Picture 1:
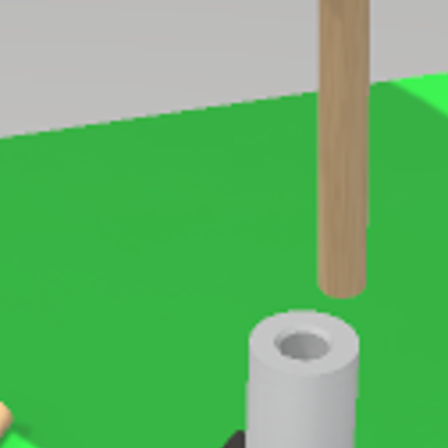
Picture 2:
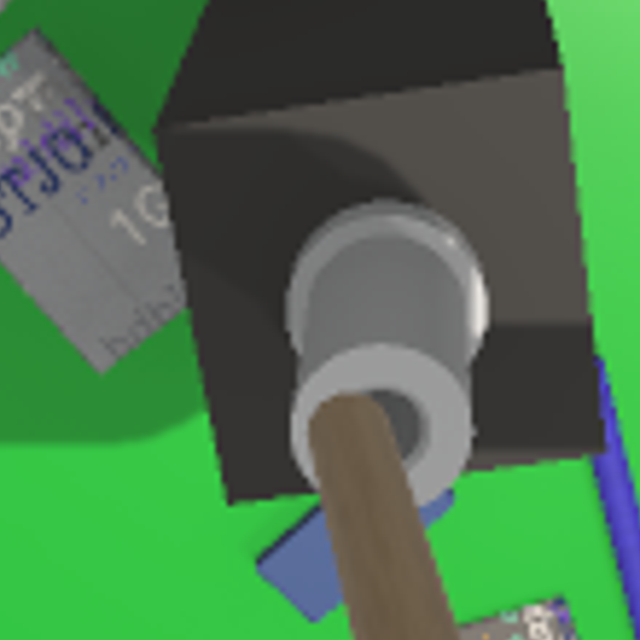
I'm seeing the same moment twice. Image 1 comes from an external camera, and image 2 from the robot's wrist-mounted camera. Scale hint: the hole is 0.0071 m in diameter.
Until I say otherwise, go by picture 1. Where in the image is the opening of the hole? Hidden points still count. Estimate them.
(304, 342)
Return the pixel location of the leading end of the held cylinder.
(342, 282)
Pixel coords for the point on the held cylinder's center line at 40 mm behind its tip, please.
(343, 62)
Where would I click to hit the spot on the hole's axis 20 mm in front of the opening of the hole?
(309, 228)
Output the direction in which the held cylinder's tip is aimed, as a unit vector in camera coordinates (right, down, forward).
[0.10, 0.71, 0.69]
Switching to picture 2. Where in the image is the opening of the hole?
(381, 431)
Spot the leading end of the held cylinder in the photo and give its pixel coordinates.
(348, 432)
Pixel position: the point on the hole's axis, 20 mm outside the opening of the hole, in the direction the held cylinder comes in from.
(378, 524)
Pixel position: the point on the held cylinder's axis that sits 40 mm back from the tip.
(404, 634)
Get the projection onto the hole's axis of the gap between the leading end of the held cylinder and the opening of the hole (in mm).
11.1 mm
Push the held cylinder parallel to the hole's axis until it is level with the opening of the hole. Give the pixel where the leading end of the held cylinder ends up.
(352, 385)
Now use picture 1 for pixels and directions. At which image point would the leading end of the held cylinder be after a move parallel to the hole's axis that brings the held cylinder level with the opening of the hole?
(338, 344)
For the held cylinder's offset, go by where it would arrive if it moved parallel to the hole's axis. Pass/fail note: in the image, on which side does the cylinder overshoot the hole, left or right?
Right
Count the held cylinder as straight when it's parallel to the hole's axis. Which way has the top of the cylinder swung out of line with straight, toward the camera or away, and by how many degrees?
Toward the camera, 6.9°
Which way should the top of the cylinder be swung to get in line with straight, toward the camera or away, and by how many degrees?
Away from the camera, 6.9°
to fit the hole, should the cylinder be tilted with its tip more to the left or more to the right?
left
